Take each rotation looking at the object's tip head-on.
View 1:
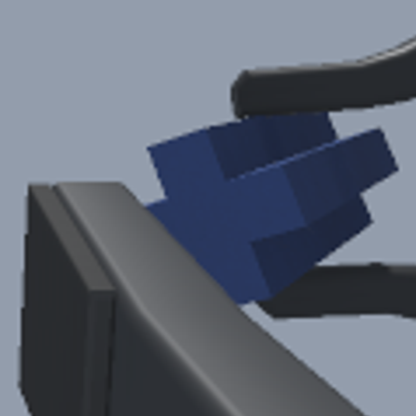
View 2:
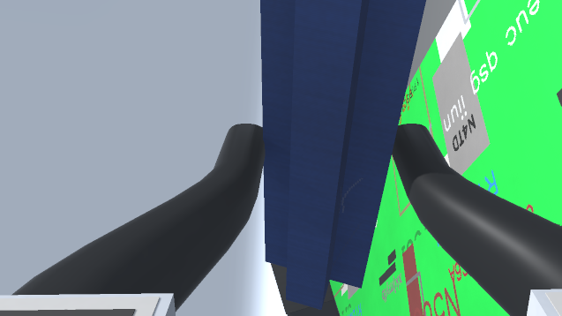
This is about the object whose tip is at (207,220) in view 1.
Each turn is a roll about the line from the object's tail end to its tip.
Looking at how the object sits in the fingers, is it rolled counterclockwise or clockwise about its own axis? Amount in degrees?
Counterclockwise, 16 degrees
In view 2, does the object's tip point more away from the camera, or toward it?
Away
